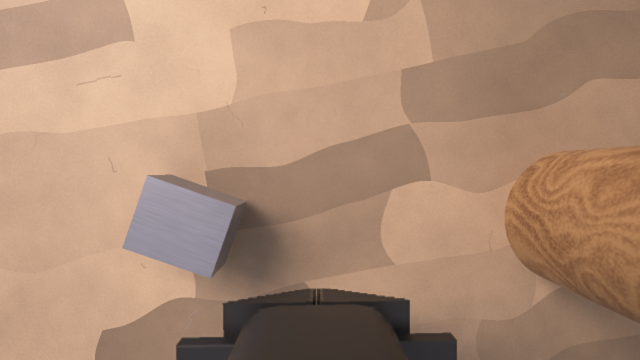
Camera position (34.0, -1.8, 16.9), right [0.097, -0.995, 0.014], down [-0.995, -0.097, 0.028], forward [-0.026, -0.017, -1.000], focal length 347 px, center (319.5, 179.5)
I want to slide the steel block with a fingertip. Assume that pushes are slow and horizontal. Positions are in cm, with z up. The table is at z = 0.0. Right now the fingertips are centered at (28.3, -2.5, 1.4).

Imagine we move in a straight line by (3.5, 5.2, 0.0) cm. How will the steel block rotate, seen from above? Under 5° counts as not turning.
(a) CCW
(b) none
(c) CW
a

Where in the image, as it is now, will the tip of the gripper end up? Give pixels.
(209, 211)

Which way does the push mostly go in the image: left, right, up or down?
left

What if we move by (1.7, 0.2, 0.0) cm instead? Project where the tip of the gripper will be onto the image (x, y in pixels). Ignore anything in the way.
(316, 261)
